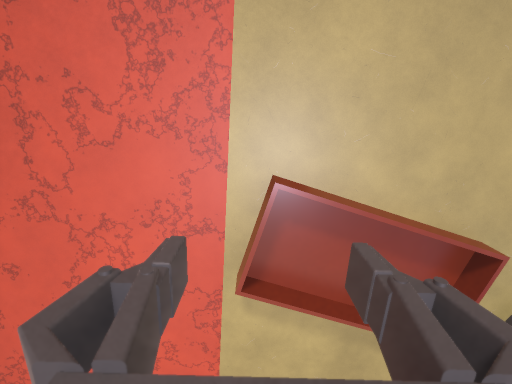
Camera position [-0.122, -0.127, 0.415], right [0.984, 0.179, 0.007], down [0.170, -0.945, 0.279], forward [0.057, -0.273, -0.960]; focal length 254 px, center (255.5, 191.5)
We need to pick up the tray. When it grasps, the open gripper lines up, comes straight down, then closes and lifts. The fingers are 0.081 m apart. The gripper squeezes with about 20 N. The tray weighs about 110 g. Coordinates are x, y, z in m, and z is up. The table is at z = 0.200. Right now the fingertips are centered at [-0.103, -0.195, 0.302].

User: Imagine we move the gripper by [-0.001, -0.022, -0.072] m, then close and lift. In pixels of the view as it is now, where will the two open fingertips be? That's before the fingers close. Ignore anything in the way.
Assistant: [206, 235] and [307, 239]

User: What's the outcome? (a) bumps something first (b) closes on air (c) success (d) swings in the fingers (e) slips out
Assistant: b
